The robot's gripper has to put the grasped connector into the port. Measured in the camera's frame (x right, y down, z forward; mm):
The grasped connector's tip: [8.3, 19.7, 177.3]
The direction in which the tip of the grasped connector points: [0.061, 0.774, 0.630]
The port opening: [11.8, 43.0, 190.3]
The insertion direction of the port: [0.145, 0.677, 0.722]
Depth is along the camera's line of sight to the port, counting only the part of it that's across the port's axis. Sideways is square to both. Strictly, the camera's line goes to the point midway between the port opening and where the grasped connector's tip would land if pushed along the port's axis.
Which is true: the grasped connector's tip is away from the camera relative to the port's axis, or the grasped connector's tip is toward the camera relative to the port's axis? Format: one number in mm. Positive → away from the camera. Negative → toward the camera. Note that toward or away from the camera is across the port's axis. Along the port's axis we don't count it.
+8
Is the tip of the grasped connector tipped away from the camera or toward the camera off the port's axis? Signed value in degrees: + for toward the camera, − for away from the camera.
+7
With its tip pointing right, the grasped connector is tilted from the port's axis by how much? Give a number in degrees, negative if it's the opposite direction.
-6
